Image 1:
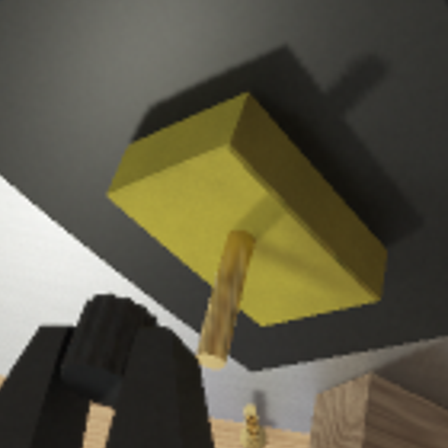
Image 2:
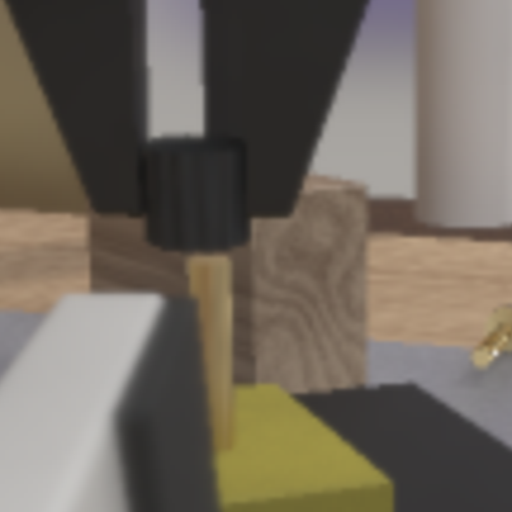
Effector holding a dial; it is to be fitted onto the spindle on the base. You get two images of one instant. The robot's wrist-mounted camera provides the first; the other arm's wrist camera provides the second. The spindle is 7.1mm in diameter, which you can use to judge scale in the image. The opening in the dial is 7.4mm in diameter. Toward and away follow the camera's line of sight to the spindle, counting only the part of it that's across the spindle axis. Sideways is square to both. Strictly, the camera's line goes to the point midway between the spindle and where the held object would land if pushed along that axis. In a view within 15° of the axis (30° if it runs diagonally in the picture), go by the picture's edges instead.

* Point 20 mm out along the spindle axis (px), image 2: [205, 141]
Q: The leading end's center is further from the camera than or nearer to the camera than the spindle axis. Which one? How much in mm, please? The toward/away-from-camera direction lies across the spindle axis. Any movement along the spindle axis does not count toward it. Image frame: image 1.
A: Nearer, 27.7 mm
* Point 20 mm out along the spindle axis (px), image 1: [192, 446]
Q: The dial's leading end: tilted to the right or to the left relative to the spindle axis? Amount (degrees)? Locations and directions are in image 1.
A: Right, 2.1°
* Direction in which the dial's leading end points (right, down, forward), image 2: [-0.03, 0.93, 0.37]
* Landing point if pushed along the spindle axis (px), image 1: [137, 275]
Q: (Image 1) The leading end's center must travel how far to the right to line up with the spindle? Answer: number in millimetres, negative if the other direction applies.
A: 19.4
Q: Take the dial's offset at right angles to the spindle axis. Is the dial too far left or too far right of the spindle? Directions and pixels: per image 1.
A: left
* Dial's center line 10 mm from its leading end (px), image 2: [195, 172]
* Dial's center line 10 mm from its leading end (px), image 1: [106, 366]
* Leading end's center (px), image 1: [123, 319]
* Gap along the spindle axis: 9.5 mm
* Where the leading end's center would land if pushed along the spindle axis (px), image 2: [200, 302]
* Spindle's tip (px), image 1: [210, 361]
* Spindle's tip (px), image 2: [209, 259]
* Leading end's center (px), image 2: [198, 239]
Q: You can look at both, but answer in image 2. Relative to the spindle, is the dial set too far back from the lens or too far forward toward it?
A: Too far forward toward the lens, 33.8 mm.
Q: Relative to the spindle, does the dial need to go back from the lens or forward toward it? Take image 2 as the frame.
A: Back from the lens, 33.8 mm.
